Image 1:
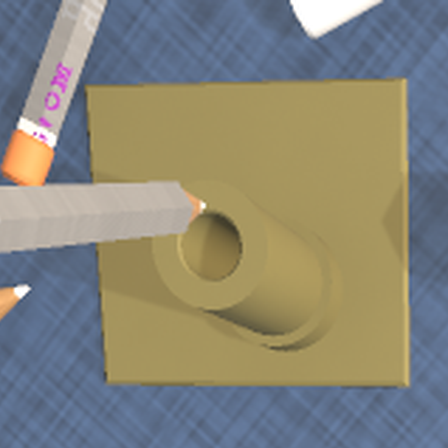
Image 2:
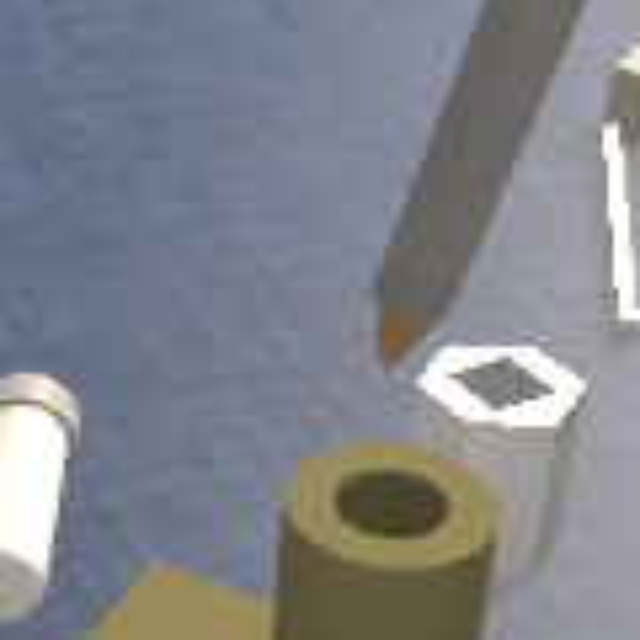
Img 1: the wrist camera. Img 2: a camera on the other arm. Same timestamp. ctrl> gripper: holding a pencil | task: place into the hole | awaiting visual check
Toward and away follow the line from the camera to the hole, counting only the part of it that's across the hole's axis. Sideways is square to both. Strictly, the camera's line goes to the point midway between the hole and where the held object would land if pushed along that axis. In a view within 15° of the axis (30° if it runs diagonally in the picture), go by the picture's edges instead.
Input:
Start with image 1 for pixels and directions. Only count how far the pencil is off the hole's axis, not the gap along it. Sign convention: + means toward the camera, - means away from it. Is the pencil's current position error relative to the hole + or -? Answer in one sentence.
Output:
The error is +.

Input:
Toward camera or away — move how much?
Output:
2 mm away from the camera.

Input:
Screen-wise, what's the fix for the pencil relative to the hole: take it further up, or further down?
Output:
Take it further down on the screen.

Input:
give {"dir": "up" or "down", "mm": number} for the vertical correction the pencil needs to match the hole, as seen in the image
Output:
{"dir": "down", "mm": 5}

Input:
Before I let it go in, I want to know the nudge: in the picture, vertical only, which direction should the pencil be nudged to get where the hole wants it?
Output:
Down

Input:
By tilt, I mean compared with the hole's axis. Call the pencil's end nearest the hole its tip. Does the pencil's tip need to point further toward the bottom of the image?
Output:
Yes

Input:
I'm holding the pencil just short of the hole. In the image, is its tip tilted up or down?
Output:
Up
